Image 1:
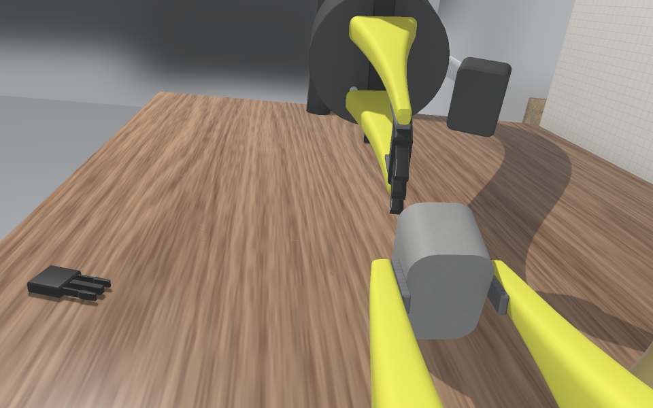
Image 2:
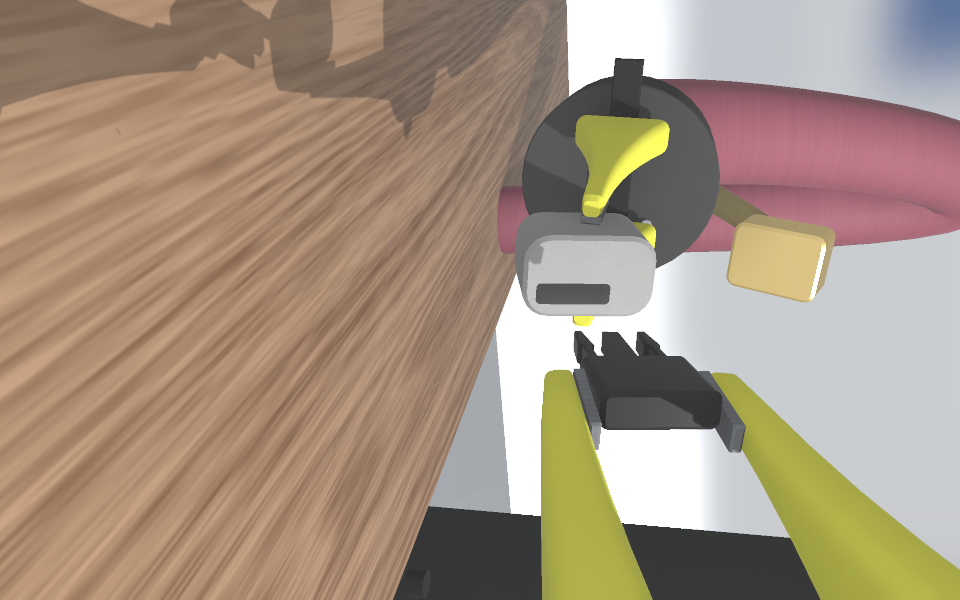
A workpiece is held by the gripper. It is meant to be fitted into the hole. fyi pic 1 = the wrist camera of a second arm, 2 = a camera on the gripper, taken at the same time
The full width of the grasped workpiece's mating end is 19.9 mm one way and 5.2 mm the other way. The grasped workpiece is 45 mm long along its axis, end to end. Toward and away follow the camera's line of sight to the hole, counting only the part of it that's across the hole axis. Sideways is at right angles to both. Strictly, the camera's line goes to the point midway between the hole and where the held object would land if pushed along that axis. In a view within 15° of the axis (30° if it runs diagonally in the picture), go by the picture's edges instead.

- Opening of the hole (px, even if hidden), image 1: (413, 253)
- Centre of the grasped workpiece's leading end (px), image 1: (398, 196)
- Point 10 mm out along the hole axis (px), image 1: (409, 234)
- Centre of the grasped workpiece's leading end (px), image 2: (608, 340)
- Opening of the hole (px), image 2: (573, 294)
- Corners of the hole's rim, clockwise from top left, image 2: (536, 283), (610, 284), (608, 304), (535, 304)
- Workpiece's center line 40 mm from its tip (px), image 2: (655, 403)
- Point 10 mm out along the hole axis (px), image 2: (579, 308)
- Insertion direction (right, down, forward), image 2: [-0.04, -0.39, 0.92]
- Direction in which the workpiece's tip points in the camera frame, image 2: [-0.05, -0.25, 0.97]
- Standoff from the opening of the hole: 25.7 mm
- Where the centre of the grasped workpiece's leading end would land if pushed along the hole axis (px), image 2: (590, 301)
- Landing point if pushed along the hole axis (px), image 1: (408, 242)

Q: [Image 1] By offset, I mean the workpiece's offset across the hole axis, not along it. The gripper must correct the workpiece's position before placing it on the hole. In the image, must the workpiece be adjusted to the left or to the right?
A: To the right

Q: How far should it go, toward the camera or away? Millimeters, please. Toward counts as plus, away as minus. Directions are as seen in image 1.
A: -5.5 mm

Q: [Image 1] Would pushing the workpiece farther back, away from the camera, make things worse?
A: No

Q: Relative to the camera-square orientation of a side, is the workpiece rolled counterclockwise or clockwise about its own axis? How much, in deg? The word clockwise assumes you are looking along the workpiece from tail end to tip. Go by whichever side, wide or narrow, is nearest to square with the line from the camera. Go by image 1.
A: Counterclockwise, 5°

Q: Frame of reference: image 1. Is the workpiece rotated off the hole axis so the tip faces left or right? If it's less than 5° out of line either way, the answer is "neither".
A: Left

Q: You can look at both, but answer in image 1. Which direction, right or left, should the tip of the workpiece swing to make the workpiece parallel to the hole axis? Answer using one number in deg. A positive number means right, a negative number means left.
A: 8
